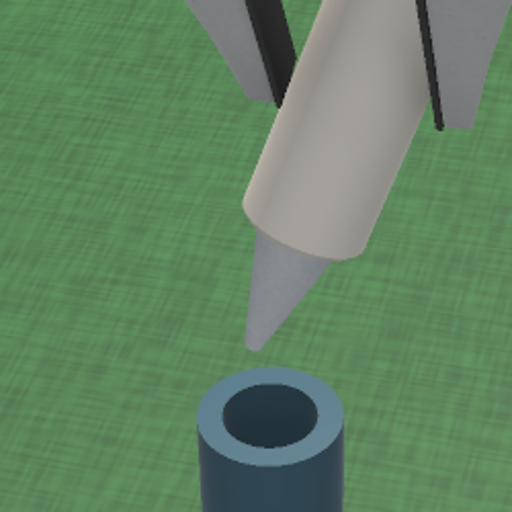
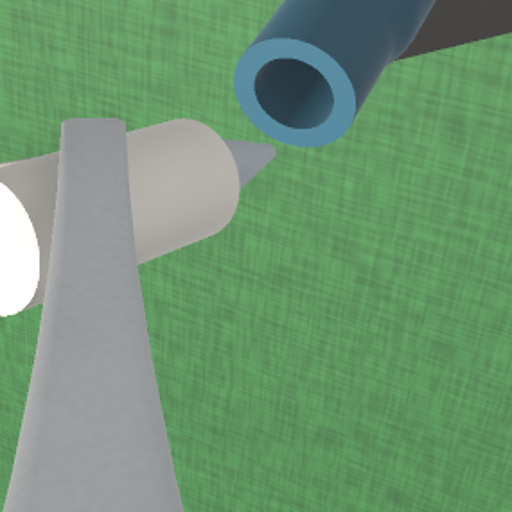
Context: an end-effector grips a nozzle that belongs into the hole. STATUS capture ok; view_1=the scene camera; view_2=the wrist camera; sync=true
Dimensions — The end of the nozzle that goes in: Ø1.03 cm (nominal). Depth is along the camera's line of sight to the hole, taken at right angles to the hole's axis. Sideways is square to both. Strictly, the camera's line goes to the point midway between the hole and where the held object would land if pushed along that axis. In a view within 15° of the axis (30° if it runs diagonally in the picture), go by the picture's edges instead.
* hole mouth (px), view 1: (270, 415)
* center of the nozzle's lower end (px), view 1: (252, 346)
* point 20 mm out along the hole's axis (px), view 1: (266, 285)
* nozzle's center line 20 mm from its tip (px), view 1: (313, 200)
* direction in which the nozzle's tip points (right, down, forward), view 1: [-0.33, 0.84, 0.44]
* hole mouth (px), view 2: (293, 94)
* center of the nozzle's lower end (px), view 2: (269, 151)
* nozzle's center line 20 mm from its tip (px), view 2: (174, 183)
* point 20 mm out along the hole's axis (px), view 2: (237, 176)
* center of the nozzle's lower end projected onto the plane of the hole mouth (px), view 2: (299, 105)
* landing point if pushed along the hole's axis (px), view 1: (254, 419)
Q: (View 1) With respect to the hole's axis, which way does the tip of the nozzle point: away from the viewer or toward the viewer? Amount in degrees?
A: 11 degrees toward
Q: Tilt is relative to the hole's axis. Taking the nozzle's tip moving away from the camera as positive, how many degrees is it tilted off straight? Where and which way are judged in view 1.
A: -11°
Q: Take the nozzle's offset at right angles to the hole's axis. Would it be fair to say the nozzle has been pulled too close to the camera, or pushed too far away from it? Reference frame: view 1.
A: pulled
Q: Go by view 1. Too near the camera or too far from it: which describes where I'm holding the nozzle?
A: Too near the camera.
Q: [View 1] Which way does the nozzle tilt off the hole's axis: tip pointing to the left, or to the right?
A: left
